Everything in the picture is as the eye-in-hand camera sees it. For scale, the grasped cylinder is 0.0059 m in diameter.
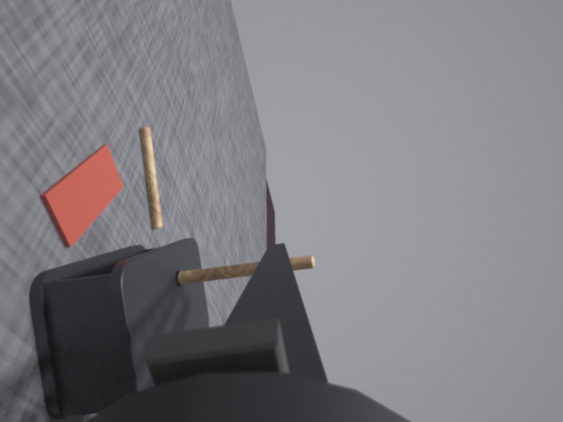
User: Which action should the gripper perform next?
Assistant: It's lined up and straight, so guide it straight in.

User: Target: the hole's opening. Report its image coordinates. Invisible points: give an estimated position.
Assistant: (178, 278)

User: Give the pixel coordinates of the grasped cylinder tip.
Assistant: (179, 278)

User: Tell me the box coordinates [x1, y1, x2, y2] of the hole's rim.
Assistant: [175, 270, 181, 286]

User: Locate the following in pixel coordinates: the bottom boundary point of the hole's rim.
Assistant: (179, 286)

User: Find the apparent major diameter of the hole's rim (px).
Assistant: 16 px

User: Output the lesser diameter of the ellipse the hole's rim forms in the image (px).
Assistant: 6 px

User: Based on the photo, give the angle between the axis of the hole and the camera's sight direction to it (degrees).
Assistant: 69 degrees

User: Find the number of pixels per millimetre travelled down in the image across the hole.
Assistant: 2.2

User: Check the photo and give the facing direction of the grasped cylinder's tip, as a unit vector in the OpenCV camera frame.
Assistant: [-0.99, 0.14, 0.10]

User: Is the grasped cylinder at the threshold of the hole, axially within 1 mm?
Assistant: yes

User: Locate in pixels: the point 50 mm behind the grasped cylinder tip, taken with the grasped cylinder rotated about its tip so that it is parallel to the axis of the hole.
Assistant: (286, 265)

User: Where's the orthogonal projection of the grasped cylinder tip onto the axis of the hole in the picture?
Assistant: (179, 278)

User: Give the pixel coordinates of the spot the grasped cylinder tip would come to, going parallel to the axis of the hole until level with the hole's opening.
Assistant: (178, 278)
